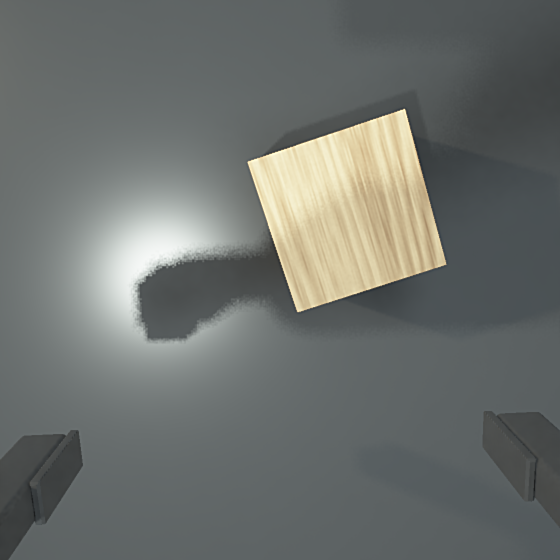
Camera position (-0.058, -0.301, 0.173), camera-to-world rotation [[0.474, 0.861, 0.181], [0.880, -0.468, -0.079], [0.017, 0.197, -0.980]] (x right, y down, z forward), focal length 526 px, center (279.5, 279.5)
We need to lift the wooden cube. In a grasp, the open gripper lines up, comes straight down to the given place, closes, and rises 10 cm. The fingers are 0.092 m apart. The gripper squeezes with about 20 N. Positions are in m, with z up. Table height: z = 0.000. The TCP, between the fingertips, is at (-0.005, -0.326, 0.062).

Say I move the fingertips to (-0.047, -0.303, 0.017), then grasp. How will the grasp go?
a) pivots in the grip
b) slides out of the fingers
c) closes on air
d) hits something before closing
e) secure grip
e

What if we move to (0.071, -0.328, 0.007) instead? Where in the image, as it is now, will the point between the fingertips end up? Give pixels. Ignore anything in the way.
(376, 534)

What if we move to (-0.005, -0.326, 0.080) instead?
(284, 481)

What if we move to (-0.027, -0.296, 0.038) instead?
(342, 275)

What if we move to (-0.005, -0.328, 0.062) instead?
(275, 441)

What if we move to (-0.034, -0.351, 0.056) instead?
(131, 373)
